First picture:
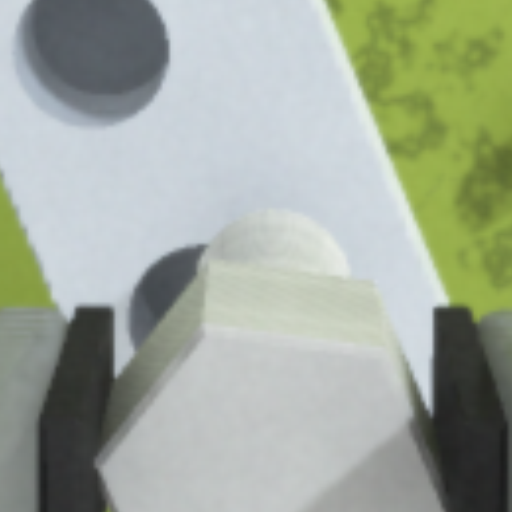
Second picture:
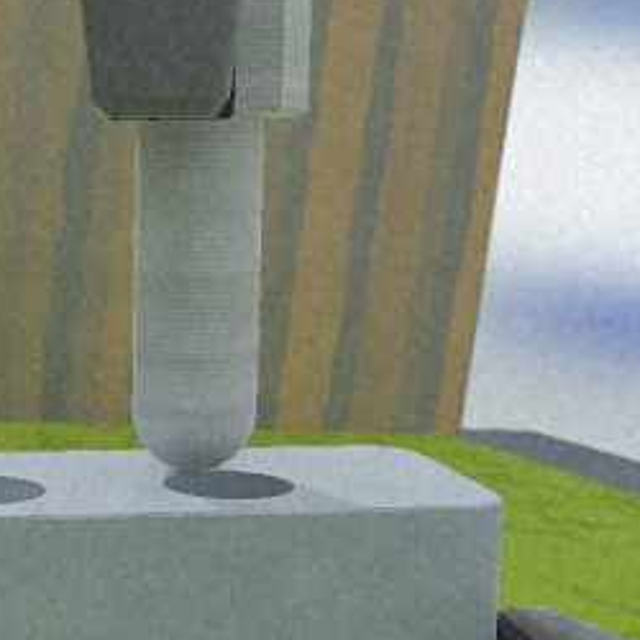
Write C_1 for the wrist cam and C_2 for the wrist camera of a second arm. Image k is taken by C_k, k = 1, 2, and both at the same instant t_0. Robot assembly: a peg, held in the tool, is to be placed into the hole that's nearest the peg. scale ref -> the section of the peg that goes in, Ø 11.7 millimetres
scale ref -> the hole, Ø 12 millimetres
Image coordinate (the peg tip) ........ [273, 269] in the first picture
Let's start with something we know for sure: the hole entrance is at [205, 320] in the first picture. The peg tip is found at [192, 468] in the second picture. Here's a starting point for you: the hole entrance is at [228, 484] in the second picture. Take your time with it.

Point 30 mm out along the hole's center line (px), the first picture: [190, 451]
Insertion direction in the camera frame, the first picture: [0.02, -0.10, 0.99]
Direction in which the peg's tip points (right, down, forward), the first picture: [0.02, -0.10, 0.99]
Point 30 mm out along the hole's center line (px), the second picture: [236, 153]
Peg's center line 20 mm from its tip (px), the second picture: [197, 259]
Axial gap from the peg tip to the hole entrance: 0 mm
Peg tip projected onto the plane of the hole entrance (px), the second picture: [192, 470]
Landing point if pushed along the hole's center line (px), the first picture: [273, 268]
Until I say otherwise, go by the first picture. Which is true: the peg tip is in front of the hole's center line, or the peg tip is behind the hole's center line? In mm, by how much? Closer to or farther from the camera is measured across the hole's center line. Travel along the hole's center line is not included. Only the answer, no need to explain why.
4 mm in front
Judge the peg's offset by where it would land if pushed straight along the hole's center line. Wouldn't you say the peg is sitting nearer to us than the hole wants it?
Yes
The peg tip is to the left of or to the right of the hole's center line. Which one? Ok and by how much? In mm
5 mm right
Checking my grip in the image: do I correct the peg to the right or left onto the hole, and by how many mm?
Left, 5 mm
